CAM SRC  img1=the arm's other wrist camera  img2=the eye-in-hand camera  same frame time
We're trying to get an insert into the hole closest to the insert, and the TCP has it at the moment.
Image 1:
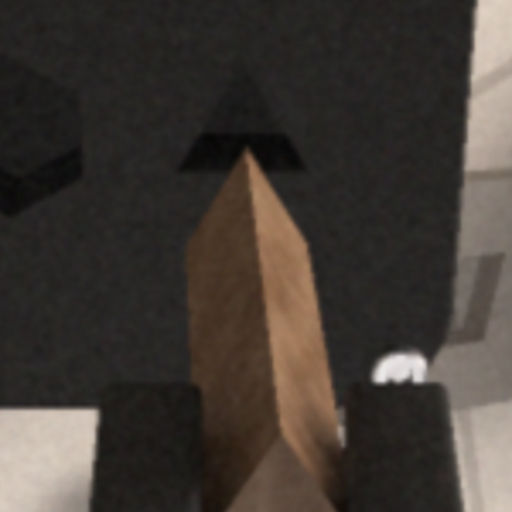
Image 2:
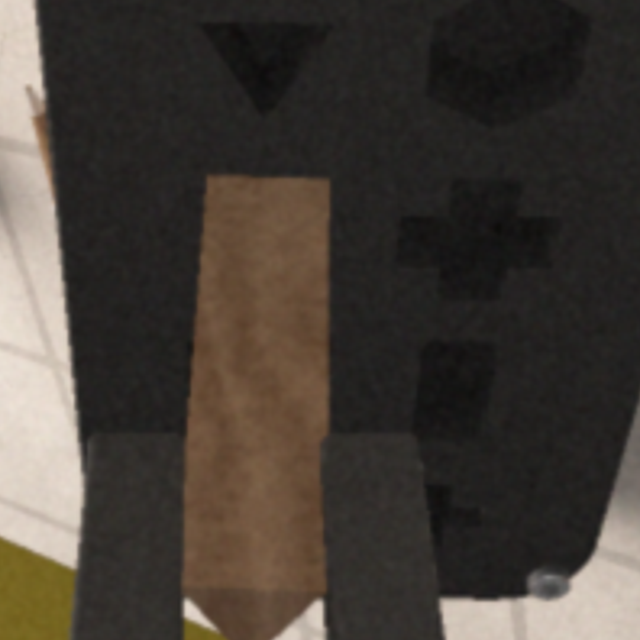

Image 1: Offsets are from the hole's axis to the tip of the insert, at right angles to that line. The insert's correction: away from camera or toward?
Away from the camera.

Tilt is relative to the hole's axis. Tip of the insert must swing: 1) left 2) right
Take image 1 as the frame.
2

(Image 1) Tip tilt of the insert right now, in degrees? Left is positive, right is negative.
+2°

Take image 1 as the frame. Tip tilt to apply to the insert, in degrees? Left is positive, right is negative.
-2°
